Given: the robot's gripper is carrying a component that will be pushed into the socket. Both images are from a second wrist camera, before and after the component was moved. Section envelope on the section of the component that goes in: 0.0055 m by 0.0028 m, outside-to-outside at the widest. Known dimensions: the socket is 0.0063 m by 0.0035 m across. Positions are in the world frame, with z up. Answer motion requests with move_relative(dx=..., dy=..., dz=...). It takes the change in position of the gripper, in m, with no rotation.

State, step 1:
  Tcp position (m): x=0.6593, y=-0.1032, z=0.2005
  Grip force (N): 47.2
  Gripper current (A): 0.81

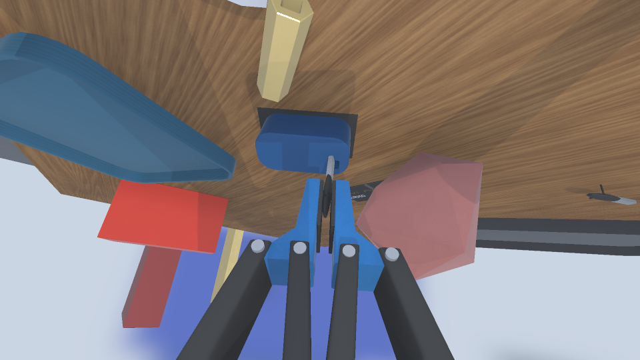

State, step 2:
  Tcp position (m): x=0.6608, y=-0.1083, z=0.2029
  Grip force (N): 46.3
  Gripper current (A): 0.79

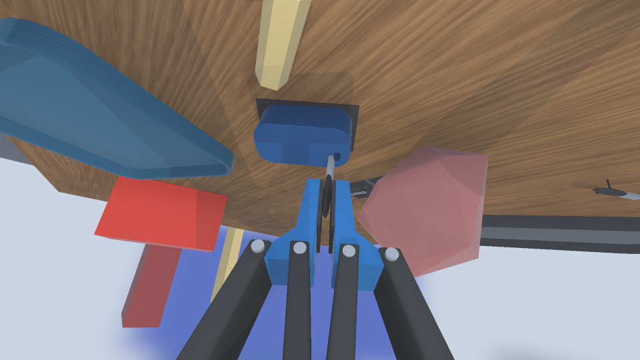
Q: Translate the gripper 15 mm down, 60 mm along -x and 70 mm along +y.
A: move_relative(dx=-0.0600, dy=0.0700, dz=-0.0150)
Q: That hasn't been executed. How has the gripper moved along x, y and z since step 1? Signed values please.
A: x=0.0015, y=-0.0051, z=0.0024
